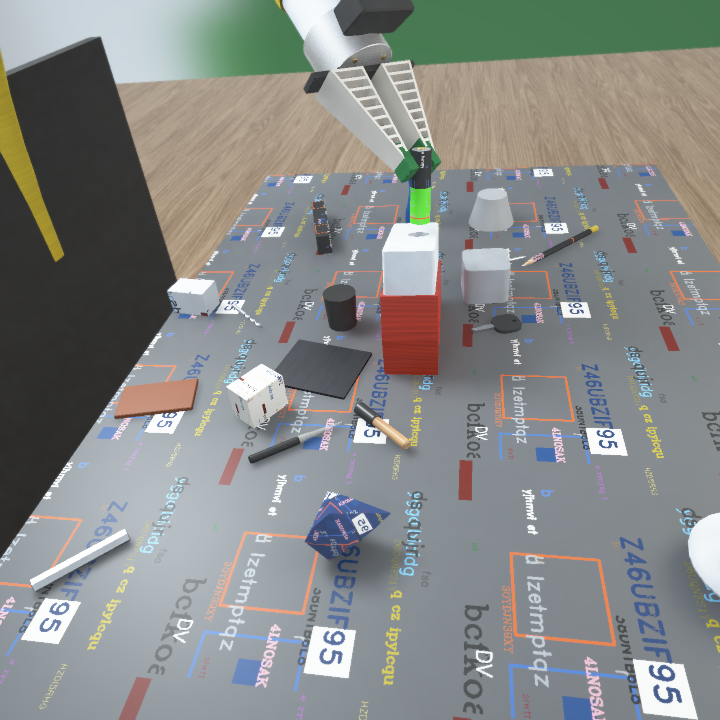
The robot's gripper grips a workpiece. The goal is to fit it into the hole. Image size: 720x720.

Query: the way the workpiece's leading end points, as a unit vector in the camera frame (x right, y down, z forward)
[0.04, 0.86, 0.51]

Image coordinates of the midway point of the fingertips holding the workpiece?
x=421, y=172

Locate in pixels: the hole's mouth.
x=418, y=234

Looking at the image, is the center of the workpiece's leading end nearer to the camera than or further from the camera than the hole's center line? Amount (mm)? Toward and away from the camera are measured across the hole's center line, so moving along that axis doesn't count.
Hard to tell from this view: probably between 12.0 mm nearer and 6.0 mm further. A closer look or another angle would help.

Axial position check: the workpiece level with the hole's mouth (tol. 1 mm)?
No

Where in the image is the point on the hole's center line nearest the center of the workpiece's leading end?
x=418, y=222

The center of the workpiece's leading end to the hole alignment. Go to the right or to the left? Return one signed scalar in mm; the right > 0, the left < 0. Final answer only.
-1.7

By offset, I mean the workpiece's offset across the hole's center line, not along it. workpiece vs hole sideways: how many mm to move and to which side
1.7 mm, left

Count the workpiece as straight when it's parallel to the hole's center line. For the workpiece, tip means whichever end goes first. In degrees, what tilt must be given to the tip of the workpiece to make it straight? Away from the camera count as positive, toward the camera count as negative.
-7°

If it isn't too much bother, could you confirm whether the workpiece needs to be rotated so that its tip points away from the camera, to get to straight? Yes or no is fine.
No

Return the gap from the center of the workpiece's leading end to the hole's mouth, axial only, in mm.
11.2

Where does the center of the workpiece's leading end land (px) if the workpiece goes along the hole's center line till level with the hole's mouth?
x=420, y=234

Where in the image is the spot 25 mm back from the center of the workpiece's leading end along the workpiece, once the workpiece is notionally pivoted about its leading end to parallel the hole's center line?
x=419, y=194

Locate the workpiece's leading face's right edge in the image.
x=429, y=221
